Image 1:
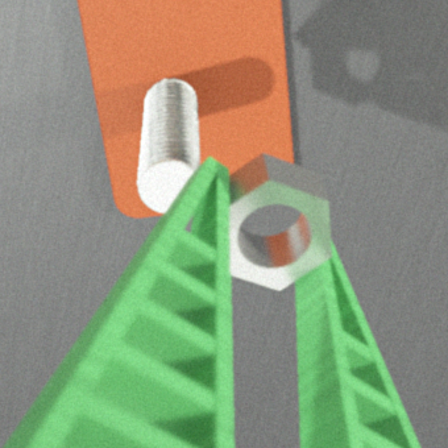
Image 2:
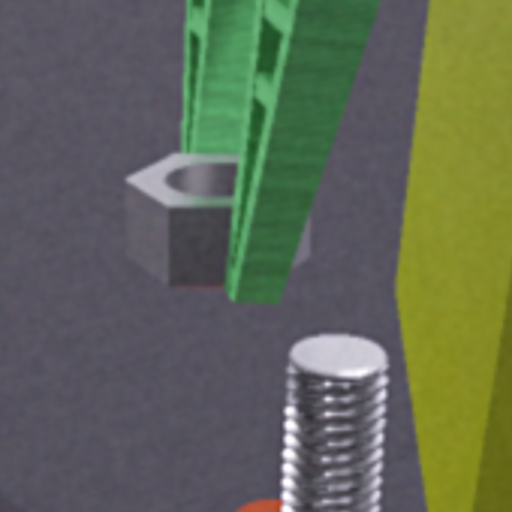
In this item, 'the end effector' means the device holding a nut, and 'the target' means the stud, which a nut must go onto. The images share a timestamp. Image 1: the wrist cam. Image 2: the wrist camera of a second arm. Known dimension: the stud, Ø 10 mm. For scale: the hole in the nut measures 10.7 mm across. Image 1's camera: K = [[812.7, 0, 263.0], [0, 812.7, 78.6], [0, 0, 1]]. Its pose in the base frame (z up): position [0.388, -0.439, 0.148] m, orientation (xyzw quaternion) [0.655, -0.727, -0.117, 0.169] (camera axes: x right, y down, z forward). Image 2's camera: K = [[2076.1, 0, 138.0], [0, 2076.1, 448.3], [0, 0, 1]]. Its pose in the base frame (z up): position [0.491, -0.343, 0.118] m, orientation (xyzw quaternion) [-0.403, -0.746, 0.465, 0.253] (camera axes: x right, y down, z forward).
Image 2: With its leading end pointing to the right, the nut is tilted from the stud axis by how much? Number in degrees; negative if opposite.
1
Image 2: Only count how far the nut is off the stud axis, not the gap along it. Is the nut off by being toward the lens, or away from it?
Away from the lens, 8.4 mm.
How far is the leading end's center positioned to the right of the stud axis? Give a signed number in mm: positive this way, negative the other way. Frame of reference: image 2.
-12.3
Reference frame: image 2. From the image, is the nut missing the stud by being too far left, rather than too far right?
Yes
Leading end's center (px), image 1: (267, 205)
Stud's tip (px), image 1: (169, 188)
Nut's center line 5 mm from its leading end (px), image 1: (271, 223)
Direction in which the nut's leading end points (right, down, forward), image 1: [-0.11, -0.38, 0.92]
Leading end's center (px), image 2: (218, 259)
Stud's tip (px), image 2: (338, 353)
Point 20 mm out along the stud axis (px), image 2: (347, 158)
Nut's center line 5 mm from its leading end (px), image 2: (218, 212)
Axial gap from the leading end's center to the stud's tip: 6.3 mm
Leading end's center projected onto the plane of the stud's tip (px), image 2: (216, 317)
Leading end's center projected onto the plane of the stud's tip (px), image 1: (264, 184)
